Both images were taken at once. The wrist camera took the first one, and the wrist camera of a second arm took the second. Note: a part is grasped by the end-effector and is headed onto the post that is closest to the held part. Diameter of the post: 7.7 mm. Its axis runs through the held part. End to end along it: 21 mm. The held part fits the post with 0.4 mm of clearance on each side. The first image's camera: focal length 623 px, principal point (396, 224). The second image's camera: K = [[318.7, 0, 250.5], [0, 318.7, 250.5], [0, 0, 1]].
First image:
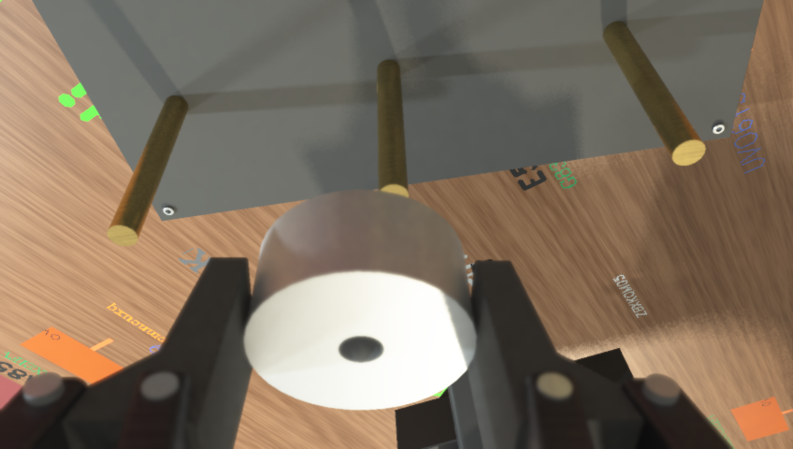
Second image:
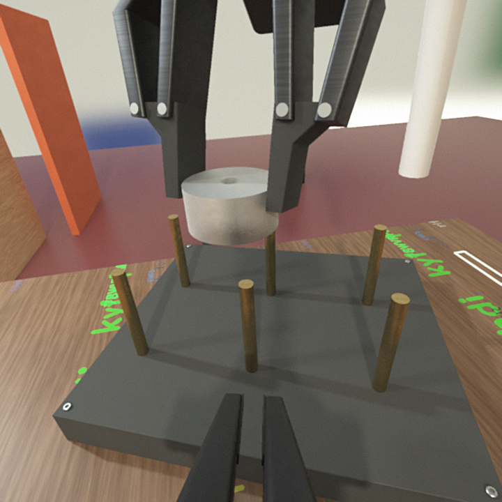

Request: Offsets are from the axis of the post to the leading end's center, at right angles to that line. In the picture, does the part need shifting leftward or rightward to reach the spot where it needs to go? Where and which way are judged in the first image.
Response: It needs shifting rightward.
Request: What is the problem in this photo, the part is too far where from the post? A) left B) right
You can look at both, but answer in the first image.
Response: A
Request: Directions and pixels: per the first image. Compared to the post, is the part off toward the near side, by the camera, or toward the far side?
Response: Toward the near side, 6.2 mm.
